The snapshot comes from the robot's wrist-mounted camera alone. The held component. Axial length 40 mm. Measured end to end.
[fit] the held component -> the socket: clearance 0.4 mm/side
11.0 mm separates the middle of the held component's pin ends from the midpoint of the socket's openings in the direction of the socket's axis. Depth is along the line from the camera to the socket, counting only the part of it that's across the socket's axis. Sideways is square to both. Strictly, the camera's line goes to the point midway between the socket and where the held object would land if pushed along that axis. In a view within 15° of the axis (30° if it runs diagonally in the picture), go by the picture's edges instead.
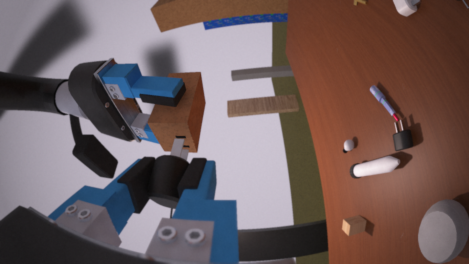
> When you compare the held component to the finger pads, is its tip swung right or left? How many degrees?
Right, 4°

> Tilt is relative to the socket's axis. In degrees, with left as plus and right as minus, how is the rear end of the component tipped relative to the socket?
+2°

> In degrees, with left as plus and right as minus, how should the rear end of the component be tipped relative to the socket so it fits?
-2°

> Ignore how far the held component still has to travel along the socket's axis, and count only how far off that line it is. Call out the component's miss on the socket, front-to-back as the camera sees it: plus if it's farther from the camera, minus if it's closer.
-14.9 mm

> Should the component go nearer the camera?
No

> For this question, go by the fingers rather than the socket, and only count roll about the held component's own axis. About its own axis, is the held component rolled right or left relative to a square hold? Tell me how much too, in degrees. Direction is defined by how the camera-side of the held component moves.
0°

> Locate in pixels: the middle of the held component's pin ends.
(182, 144)

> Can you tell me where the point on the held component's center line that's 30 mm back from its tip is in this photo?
(172, 188)

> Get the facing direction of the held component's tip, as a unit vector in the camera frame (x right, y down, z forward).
[0.06, -0.81, 0.59]

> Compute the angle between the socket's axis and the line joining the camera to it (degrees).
59°

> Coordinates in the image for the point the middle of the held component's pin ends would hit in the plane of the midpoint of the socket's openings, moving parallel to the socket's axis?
(185, 130)

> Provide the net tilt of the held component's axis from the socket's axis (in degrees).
2°
